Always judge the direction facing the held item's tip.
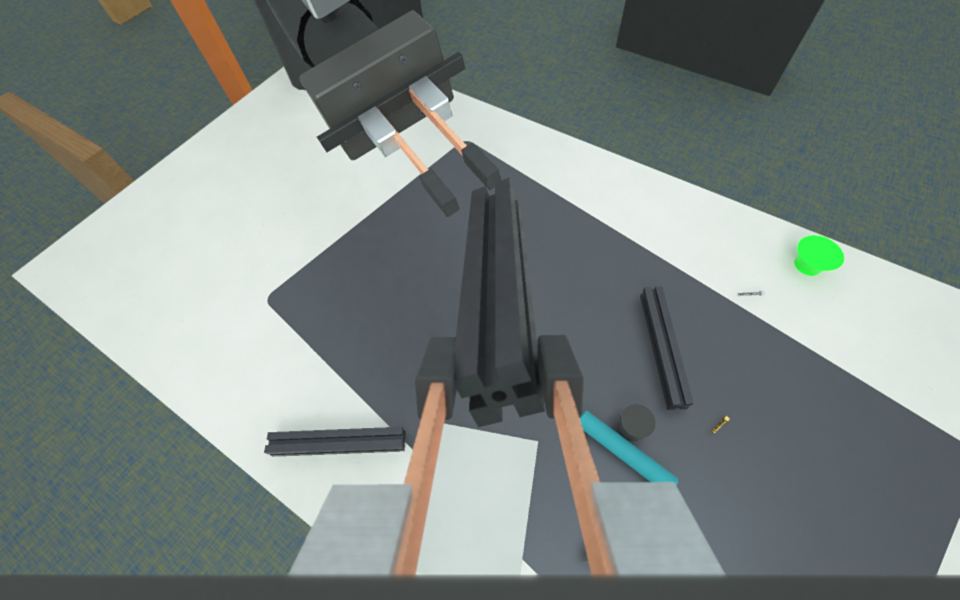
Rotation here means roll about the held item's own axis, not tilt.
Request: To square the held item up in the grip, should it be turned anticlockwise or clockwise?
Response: anticlockwise

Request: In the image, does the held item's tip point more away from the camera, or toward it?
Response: away
